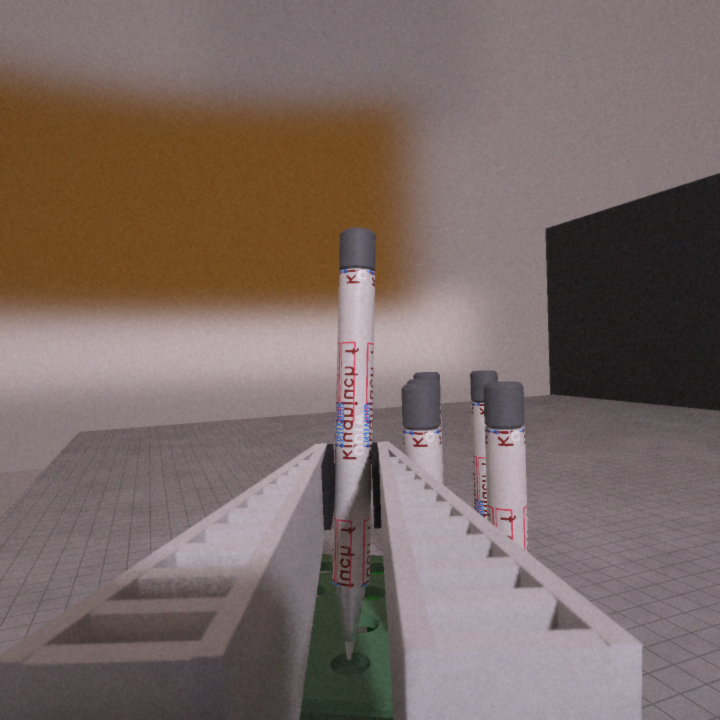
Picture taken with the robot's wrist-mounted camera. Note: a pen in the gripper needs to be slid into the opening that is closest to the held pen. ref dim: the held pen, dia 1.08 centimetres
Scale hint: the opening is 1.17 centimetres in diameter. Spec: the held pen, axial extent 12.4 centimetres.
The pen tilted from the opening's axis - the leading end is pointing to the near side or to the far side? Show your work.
If it were straight, the pen would be seen about 60° from end-on
It's seen about 65° from end-on
Its top leans 65 - 60 = 5° to the far side, so its leading end points to the near side
So: near side

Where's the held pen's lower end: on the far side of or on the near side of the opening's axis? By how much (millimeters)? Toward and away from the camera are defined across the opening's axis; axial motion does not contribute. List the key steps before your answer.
Leading end at [349, 658], opening at [350, 663]
Gap along the axis ≈ 3.3 mm
Pushed straight in, it lands at [349, 670]
Its miss has a component of 7.0 px to the near side
Scale that way ≈ 2.02 px/mm
Offset = 7.0 / 2.02 = 3.5 mm
So: near side, 3.5 mm

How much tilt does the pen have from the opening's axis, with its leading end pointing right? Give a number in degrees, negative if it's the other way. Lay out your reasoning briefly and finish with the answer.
Leading end at [349, 658]
50 mm back along its center line: [352, 481]
If it were straight, that would be at [343, 484]
The difference has a component of 10.0 px right
At about 3.48 px/mm, that's 10.0 / 3.48 = 2.9 mm
Its top leans asin(2.9 / 50) = 3° that way, so its leading end points left
So: -3
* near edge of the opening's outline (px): [351, 675]
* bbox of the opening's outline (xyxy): [330, 652, 370, 675]
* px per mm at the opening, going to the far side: 2.0
